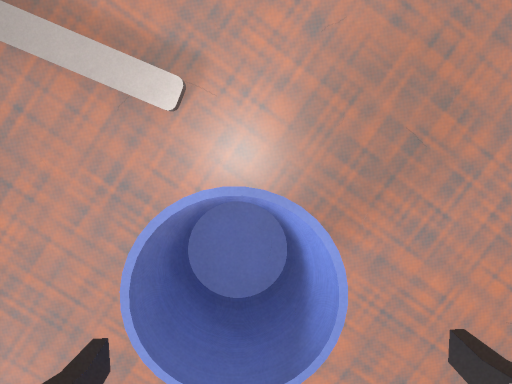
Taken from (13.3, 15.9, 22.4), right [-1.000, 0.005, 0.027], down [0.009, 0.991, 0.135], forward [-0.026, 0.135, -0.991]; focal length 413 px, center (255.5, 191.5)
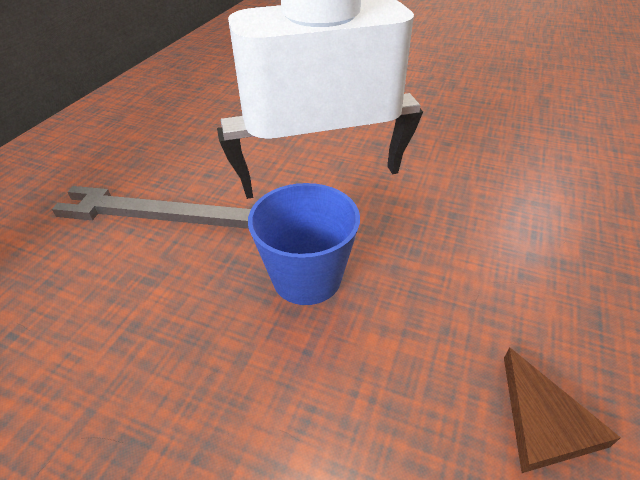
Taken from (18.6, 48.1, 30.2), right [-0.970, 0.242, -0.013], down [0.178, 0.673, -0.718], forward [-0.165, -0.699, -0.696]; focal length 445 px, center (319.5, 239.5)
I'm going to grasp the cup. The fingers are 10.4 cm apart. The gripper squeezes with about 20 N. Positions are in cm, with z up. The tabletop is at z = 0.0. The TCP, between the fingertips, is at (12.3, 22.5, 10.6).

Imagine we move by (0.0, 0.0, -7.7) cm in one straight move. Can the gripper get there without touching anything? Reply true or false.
false

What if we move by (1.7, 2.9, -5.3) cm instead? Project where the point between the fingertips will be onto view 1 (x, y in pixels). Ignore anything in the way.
(230, 352)

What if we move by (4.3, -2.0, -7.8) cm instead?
(178, 230)
